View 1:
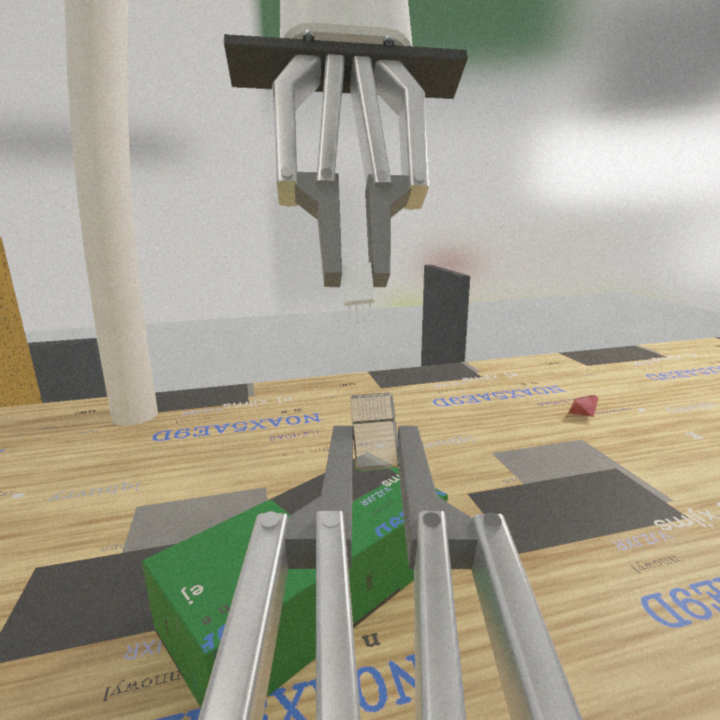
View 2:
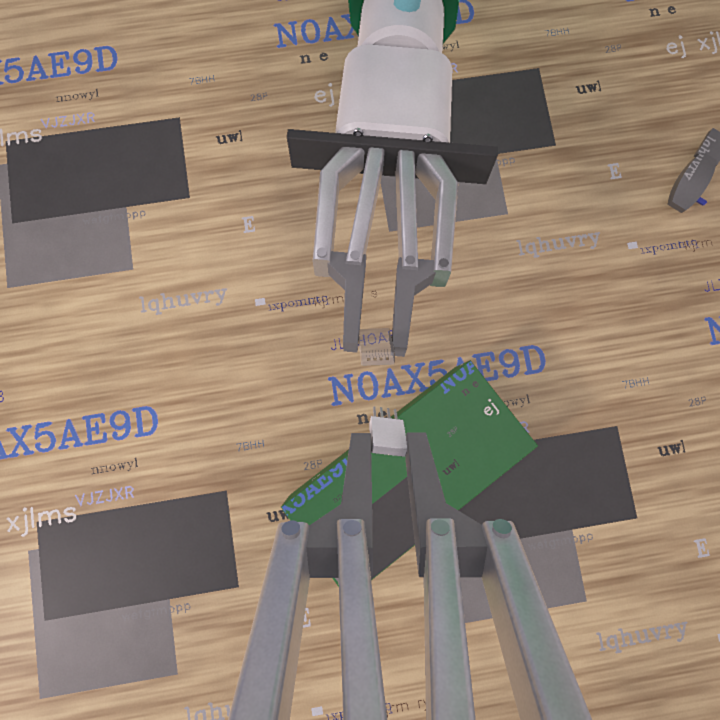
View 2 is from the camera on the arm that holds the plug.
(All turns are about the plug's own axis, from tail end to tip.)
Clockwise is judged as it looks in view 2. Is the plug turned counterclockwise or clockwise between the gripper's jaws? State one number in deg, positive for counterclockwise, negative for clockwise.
-11
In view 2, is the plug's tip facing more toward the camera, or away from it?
Away
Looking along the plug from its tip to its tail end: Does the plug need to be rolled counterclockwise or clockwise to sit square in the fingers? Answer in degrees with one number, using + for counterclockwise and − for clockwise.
-11
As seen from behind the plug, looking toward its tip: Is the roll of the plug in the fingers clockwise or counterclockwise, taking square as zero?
Clockwise
